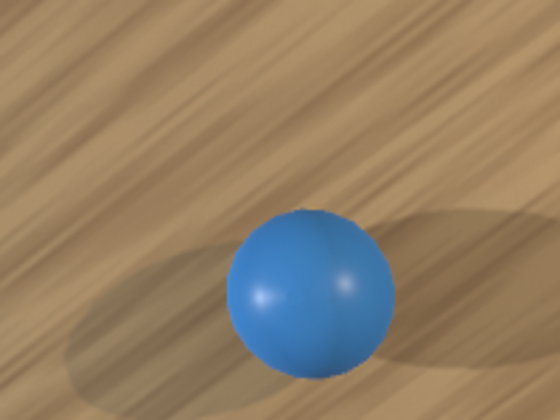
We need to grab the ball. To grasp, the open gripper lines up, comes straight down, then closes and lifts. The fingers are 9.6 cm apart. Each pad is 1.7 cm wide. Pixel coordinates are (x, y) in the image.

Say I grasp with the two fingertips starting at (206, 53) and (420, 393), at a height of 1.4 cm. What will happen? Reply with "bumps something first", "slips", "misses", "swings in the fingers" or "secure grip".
secure grip
